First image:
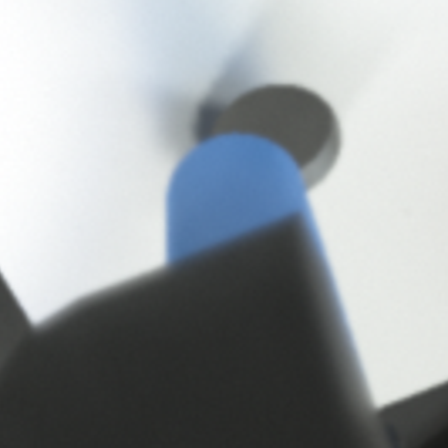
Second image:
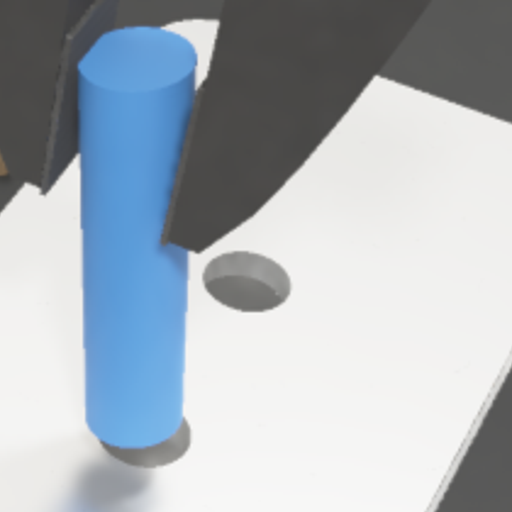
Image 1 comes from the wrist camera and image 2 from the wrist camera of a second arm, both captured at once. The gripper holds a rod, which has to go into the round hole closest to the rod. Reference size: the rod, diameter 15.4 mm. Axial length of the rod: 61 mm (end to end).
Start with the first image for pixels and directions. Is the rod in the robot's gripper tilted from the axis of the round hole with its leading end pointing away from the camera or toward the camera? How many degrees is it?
Away, 9°

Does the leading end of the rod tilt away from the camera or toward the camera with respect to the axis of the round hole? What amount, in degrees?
Away, 9°

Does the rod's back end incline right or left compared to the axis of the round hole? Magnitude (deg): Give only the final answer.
Left, 1°
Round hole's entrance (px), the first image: [276, 144]
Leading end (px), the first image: [235, 200]
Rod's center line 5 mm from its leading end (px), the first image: [238, 218]
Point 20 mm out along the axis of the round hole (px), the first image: [305, 237]
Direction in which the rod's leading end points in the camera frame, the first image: [0.07, -0.22, 0.97]
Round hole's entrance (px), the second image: [144, 431]
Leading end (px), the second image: [133, 414]
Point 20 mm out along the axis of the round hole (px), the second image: [164, 341]
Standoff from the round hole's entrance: 9 mm
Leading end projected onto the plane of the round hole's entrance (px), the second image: [125, 453]
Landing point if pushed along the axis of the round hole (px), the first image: [226, 160]

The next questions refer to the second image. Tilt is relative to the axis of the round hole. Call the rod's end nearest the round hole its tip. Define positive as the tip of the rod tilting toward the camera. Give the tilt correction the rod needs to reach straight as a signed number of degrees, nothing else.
-3

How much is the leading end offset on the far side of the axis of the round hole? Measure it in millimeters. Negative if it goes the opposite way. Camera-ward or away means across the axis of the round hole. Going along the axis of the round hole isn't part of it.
-6

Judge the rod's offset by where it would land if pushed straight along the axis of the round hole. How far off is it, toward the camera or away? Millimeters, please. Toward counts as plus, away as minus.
+6 mm
